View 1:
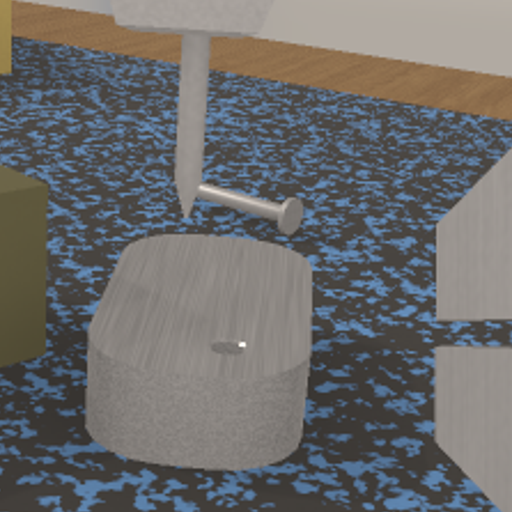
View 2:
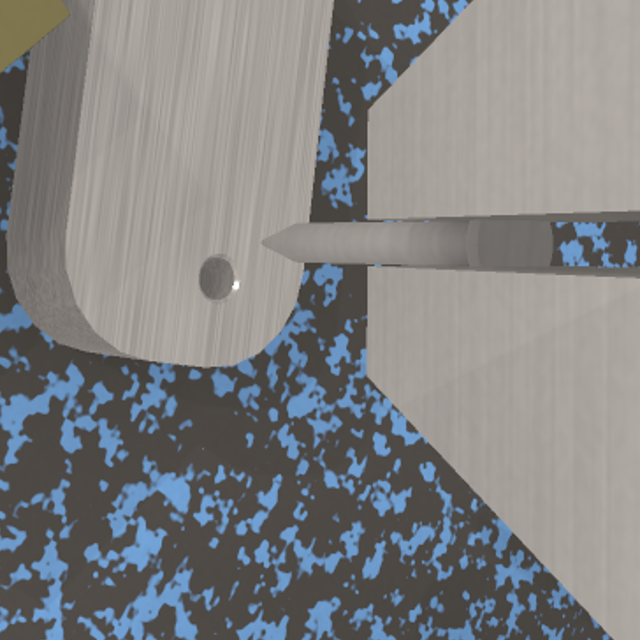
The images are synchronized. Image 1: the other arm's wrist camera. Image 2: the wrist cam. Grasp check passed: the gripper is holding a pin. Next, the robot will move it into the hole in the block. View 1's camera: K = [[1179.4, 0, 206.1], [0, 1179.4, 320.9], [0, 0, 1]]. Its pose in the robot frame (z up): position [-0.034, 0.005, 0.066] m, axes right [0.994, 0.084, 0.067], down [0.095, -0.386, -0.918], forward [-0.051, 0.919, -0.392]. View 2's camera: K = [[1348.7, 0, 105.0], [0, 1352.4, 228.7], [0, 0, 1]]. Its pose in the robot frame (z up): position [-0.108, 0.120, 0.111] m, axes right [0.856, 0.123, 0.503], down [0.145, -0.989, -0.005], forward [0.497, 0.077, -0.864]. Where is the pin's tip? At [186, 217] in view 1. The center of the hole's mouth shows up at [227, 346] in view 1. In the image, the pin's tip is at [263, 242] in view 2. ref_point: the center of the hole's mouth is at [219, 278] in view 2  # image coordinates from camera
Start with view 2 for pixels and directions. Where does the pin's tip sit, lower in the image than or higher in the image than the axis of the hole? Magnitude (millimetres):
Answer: 3.1 mm higher
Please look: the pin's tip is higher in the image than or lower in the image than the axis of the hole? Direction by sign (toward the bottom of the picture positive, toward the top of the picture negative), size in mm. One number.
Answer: -3.1
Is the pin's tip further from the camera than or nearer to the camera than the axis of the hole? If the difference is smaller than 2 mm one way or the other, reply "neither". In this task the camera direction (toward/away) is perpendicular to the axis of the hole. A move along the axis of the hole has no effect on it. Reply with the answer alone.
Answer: Nearer
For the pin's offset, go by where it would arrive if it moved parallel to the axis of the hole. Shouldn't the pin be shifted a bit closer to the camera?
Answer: No
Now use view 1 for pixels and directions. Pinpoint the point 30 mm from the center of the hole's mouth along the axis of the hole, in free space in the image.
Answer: [249, 80]
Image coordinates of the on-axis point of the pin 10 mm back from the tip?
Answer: [191, 128]
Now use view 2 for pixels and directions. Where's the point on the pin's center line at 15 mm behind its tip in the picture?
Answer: [392, 243]
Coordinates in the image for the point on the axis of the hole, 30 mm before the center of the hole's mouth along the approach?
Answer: [462, 290]
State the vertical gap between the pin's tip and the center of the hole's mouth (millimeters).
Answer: 13.8
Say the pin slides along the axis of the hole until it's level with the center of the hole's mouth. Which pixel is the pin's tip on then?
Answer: [168, 242]
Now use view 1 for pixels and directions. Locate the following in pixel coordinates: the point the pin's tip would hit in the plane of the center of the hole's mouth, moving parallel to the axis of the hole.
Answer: [178, 332]
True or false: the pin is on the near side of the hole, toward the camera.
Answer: False
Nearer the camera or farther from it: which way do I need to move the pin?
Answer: Nearer the camera.
